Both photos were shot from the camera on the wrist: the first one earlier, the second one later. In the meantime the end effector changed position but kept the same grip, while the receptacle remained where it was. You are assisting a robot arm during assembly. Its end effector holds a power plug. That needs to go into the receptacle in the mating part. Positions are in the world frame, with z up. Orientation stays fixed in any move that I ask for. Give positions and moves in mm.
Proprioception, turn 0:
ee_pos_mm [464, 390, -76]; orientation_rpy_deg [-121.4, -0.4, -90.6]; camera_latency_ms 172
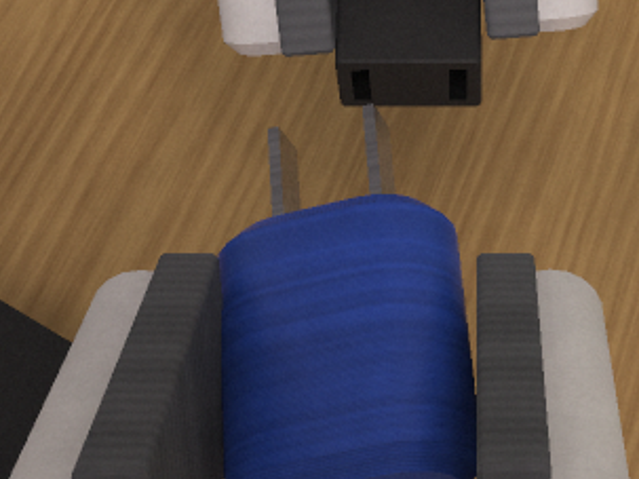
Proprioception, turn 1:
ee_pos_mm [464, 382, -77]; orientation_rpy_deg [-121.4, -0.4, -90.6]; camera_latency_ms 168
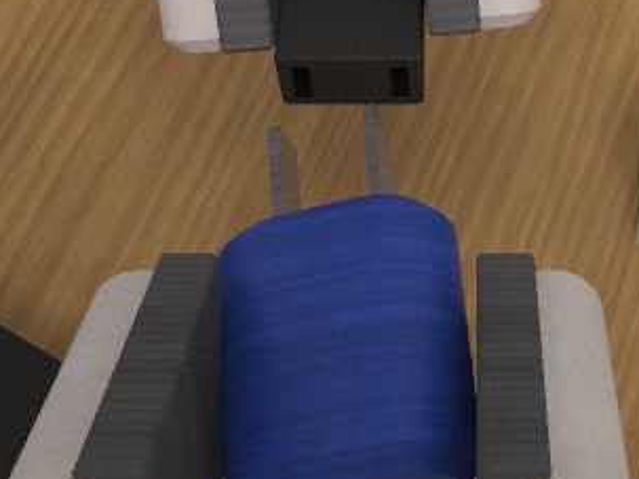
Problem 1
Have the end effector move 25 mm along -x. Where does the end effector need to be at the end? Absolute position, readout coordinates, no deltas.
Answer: [439, 382, -77]
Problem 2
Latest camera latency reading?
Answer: 168 ms
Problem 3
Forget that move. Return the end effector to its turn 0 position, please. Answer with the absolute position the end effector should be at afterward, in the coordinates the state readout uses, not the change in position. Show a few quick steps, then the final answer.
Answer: Now at [464, 382, -77]
Move by [0, 8, 1]
x: 464 + 0 = 464
y: 382 + 8 = 390
z: -77 + 1 = -76
Answer: [464, 390, -76]
